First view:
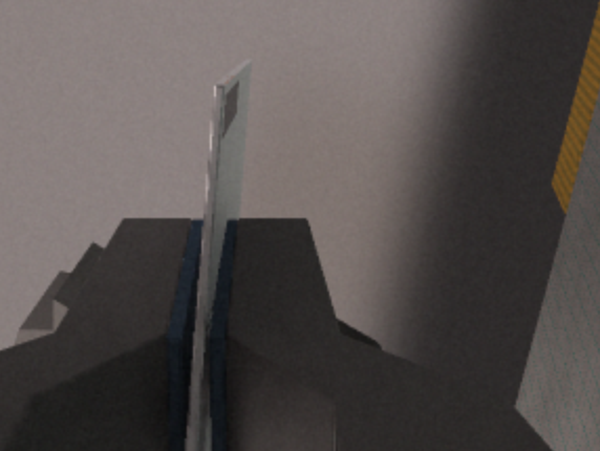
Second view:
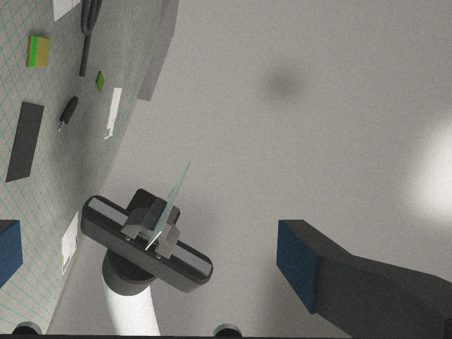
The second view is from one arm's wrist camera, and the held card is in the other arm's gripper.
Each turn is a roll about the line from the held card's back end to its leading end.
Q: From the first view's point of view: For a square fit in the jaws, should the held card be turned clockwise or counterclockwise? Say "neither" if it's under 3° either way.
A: counterclockwise
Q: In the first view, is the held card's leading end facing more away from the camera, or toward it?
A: away
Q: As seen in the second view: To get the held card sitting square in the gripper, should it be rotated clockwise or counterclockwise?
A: clockwise
